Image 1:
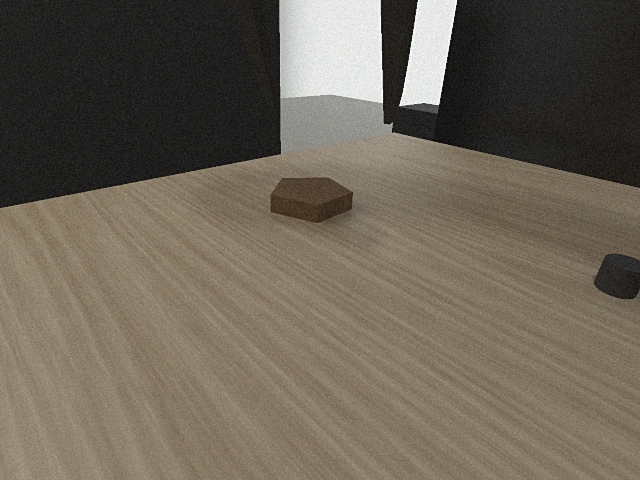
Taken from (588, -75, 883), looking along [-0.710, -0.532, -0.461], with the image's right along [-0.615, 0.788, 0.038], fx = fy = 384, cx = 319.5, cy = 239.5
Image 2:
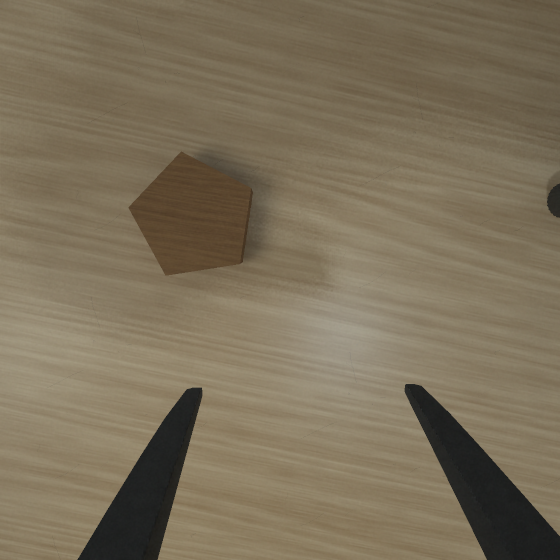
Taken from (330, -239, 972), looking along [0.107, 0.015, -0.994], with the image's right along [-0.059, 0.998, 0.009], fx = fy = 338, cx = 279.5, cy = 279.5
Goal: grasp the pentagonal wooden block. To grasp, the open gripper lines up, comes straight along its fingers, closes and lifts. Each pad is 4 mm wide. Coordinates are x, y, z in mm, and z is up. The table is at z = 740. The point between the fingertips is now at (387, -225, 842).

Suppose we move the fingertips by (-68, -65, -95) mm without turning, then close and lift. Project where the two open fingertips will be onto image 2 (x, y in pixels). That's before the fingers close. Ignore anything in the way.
(138, 223) and (262, 221)

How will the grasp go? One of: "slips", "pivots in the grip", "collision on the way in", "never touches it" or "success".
success

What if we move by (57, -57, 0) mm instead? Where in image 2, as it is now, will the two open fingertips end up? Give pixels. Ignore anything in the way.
(60, 514) and (256, 510)

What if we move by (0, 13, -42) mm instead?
(244, 357) and (399, 355)

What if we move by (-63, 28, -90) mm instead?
(280, 239) and (405, 237)

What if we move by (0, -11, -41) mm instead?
(198, 355) and (354, 353)

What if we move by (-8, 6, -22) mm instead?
(225, 353) and (400, 351)

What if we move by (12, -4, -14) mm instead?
(200, 402) and (381, 400)

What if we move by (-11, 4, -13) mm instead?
(219, 353) and (406, 350)

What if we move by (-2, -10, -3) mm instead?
(178, 381) and (377, 377)
